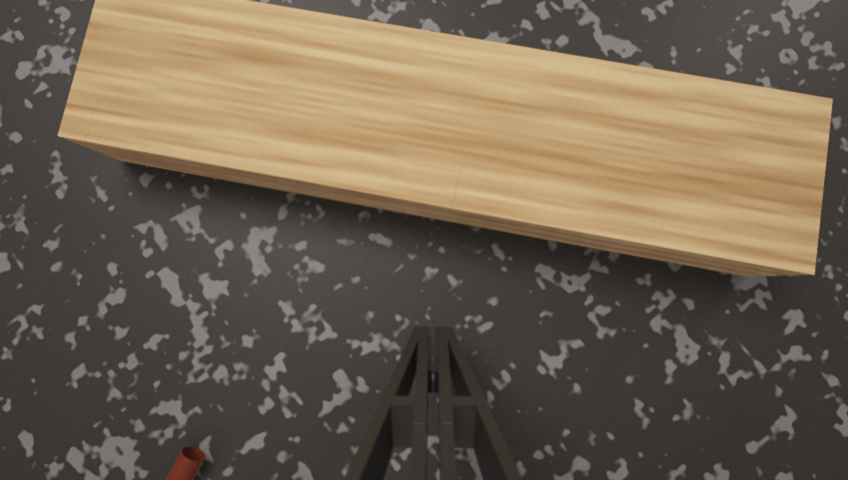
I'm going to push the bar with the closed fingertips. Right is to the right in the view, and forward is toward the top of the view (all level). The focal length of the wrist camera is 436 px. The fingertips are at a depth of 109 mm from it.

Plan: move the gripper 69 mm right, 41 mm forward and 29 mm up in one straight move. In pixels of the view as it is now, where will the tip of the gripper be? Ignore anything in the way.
[797, 136]

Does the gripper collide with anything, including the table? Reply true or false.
false

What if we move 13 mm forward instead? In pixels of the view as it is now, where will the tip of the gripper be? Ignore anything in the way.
[432, 283]
